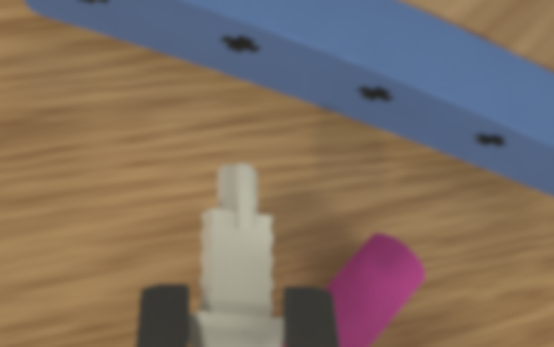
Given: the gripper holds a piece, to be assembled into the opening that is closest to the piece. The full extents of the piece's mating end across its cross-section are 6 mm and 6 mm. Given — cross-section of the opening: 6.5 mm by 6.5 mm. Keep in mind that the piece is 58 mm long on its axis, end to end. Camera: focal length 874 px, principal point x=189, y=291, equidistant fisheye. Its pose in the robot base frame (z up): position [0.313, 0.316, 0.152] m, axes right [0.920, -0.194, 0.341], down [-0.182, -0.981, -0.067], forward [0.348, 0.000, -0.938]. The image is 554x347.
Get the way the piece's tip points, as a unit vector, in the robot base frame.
[0.26, 0.96, -0.09]

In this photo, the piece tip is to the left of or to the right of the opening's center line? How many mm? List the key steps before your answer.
Tip at x=237, y=168, opening at x=240, y=44
Gap along the axis ≈ 22.3 mm
Pushed straight in, it lands at x=260, y=47
Its miss has a component of 20.7 px to the right
Scale that way ≈ 5.8 px/mm
Offset = 20.7 / 5.8 = 3.6 mm
=> Right, 3.6 mm

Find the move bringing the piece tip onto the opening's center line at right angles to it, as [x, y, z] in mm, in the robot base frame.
[-3.0, 1.3, -1.5]

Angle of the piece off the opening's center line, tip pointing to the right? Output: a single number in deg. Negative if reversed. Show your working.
Tip at x=237, y=168
20 mm back along its center line: x=236, y=287
If it were straight, that would be at x=214, y=285
The difference has a component of 21.9 px to the right
At about 6.24 px/mm, that's 21.9 / 6.24 = 3.5 mm
Its rear end leans asin(3.5 / 20) = 10° that way, so its tip points to the left
=> -10

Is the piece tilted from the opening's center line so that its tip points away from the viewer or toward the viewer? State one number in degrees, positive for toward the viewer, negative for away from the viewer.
-2

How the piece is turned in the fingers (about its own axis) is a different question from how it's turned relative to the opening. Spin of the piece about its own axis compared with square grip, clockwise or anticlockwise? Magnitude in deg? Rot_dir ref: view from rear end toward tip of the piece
Unclear from this view: somewhere between 29° clockwise and 4° anticlockwise. A closer look or another angle would help.

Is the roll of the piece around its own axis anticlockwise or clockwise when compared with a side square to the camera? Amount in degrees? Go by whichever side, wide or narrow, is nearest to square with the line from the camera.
Hard to tell from this view: somewhere between 31° clockwise and 2° anticlockwise. I'd look again from closer, or from another side.

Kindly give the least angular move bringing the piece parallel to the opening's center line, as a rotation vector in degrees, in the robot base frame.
[5, -2, -9]

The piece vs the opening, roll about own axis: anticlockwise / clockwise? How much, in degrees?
Hard to tell from this view: somewhere between 25° clockwise and 8° anticlockwise. A closer look or another angle would help.

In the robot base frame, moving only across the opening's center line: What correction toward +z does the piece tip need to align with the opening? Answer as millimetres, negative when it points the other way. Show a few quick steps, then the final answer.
Move to the right ≈ -3.6 mm, along [0.86, -0.38, 0.33]
Move away from the viewer ≈ 0.3 mm, along [0.31, -0.14, -0.94]
z: -3.6 × 0.33 + 0.3 × -0.94 = -1.5 mm
=> -1.5

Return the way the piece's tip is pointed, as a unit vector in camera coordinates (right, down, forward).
[0.02, -0.99, 0.17]

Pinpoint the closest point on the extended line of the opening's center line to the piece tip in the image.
x=216, y=164
